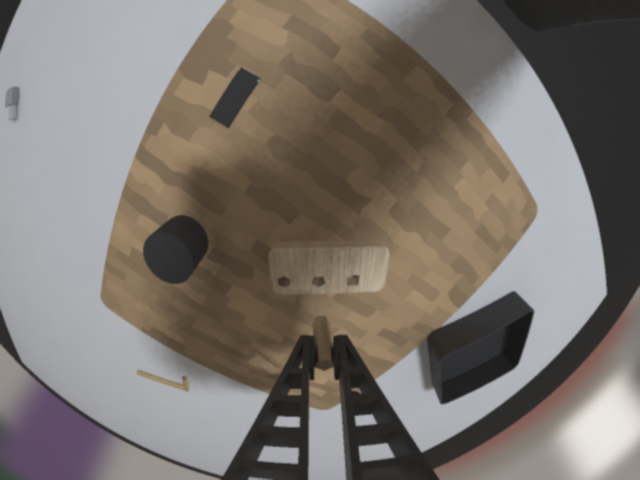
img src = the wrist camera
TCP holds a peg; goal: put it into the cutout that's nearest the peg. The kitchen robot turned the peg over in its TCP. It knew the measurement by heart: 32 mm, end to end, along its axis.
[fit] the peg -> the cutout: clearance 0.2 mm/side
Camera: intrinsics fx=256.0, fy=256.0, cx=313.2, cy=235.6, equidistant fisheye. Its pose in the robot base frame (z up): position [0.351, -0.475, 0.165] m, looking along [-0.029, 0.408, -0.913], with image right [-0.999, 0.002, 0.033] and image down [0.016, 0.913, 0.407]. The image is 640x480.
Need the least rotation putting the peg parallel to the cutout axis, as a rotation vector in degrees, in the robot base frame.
[0, 0, 0]
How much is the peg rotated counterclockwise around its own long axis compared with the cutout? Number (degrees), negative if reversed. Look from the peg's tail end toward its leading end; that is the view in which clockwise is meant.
0
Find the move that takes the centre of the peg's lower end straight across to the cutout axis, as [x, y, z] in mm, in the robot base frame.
[-0.7, 0.4, 0.0]
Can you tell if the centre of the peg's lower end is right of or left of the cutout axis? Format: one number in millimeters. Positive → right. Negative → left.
-0.7
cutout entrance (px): [318, 281]
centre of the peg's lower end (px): [321, 321]
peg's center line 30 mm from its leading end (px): [324, 361]
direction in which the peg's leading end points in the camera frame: [-0.03, -0.41, 0.91]
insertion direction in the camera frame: [-0.03, -0.41, 0.91]
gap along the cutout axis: 42.4 mm
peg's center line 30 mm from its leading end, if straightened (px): [324, 361]
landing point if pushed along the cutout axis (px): [317, 280]
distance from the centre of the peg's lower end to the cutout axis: 0.8 mm
